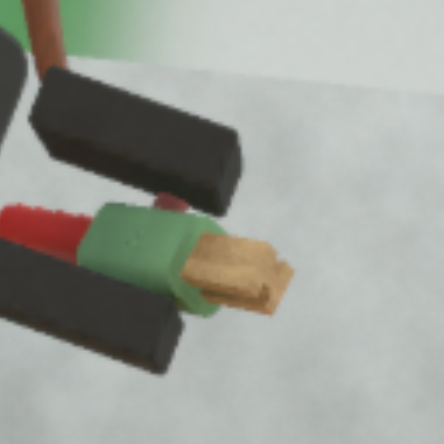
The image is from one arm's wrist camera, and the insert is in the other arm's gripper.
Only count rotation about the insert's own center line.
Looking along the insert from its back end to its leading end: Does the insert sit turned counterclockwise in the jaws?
yes

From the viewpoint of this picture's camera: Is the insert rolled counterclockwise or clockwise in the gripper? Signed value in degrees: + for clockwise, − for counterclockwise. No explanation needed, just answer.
9
